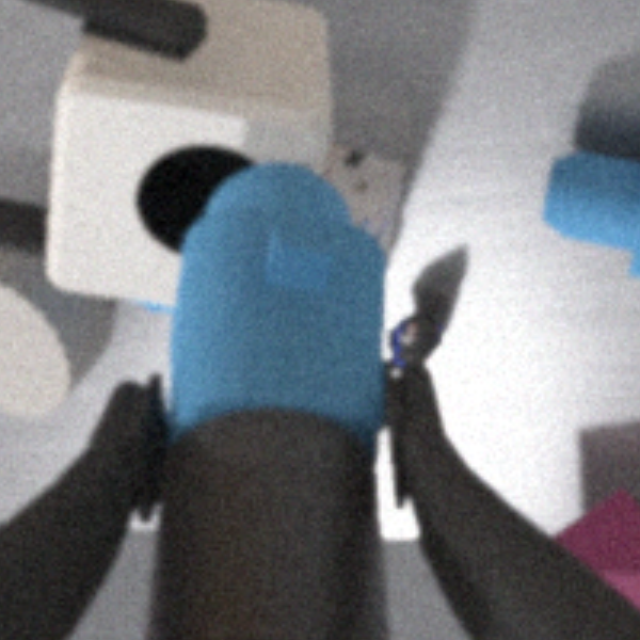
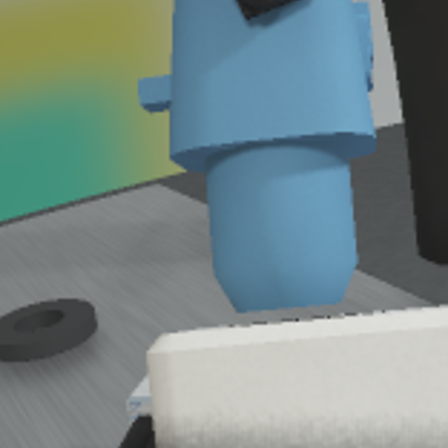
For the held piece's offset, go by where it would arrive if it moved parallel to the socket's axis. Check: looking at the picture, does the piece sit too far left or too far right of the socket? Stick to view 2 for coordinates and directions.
Too far left
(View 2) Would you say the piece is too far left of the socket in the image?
Yes
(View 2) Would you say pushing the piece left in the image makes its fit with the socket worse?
Yes
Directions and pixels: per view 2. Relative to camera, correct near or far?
Near
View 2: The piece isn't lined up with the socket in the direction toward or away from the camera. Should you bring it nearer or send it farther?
Nearer
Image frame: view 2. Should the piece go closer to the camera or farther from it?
Closer
